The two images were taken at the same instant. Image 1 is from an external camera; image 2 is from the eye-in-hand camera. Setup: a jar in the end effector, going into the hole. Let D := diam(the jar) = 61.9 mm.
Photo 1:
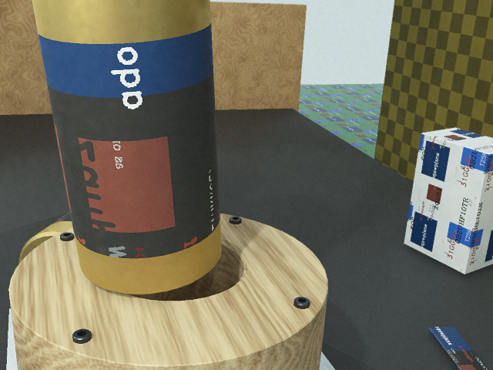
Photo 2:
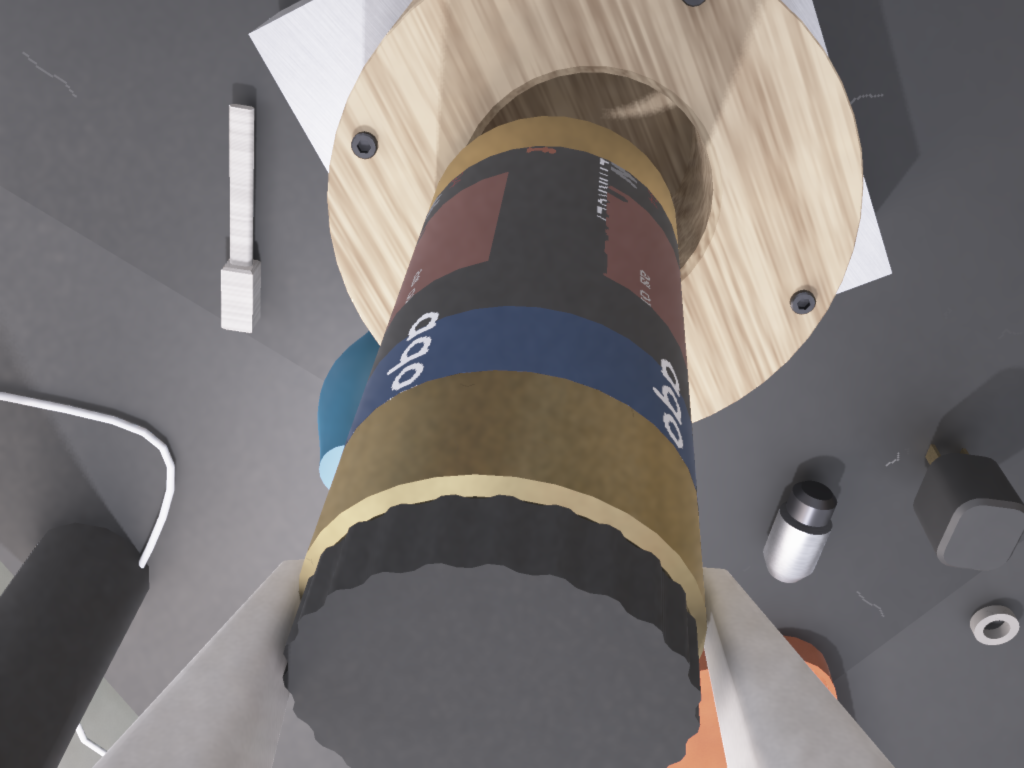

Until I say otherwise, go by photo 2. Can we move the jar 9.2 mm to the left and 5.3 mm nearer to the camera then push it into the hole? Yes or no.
No. That move goes the wrong way. Swing the jar's rear end 3° to the right and 7° nearer to the camera, pivoting on its leading end. Shift the jar 9.2 mm to the right and 5.3 mm nearer to the camera. Then guide it straight in.
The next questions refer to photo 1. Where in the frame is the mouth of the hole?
(174, 261)
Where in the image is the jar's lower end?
(152, 255)
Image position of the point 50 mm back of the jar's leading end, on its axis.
(140, 150)
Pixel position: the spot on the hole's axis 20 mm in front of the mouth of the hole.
(174, 221)
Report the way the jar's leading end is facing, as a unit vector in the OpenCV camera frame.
[0.02, 0.89, 0.46]
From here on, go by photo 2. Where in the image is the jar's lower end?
(552, 230)
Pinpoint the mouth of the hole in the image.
(588, 201)
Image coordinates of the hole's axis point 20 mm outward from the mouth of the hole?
(590, 231)
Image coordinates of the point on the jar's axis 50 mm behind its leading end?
(536, 345)
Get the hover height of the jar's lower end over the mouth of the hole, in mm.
5.4 mm
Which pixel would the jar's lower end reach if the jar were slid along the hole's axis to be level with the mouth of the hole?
(552, 222)
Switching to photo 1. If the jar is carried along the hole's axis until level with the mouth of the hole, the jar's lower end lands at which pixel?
(152, 266)
